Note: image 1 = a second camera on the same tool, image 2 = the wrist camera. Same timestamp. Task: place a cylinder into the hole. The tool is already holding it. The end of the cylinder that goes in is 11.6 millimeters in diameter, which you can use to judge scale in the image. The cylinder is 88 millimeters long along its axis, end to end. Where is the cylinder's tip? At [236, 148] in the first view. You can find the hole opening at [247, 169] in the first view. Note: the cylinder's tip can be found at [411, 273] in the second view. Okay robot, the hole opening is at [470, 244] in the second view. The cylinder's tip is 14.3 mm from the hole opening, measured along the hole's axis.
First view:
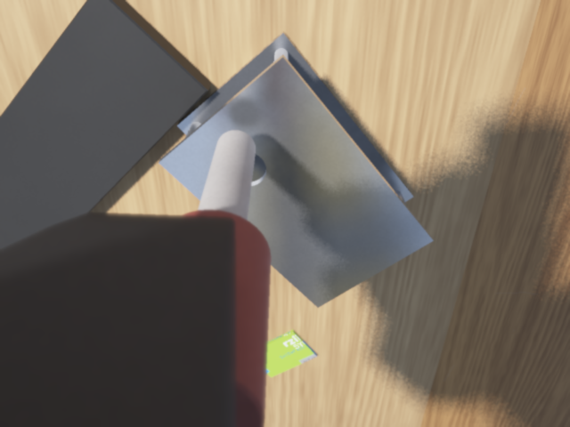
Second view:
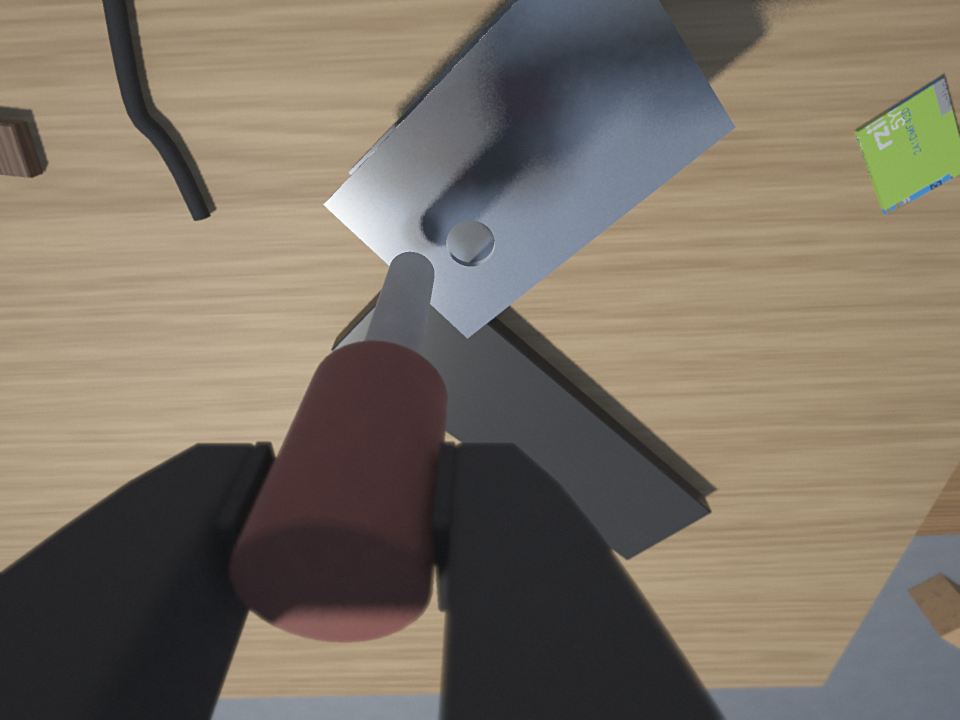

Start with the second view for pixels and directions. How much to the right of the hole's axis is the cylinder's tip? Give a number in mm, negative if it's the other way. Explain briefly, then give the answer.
Leading end at [411, 273], hole at [470, 244]
Gap along the axis ≈ 14.3 mm
Pushed straight in, it lands at [417, 251]
Its miss has a component of 51.8 px to the left
Scale that way ≈ 3.69 px/mm
Offset = 51.8 / 3.69 = 14.0 mm
Answer: -14.0

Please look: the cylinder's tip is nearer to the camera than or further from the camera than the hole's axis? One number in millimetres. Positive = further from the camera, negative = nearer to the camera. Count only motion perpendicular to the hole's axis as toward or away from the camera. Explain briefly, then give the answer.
The second view: leading end at [411, 273], hole at [470, 244]
The first view: leading end at [236, 148], hole at [247, 169]
Let g be the gap along the axis, d the offset away from the second view's camera, and s the offset to the right in the second view
s ≈ -14.1 mm
In the second view it looks 7.9 mm out along the axis: 0.36 g + 0.92 d + 0.12 s = 7.9
In the first view it looks -5.8 mm out along the axis: 0.47 g - 0.04 d + 0.88 s = -5.8
Solving: g = 14.5 mm, d = 4.8 mm
Answer: +4.8

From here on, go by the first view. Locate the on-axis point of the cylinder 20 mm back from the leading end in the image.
[229, 181]

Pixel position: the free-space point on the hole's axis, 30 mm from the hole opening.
[239, 218]

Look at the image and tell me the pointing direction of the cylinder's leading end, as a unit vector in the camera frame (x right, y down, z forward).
[0.00, -0.55, 0.84]

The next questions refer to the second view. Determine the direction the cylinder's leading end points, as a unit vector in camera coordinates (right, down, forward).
[0.00, -0.55, 0.84]

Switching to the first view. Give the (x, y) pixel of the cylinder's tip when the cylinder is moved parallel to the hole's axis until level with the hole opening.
[240, 129]

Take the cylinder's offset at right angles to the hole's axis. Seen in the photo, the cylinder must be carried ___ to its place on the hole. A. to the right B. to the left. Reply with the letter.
A

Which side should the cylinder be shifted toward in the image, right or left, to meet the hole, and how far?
Right, 4.5 mm

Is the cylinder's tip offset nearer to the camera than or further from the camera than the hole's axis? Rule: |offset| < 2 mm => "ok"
nearer

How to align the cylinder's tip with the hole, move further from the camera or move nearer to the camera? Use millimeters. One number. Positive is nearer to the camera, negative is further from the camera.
-14.1
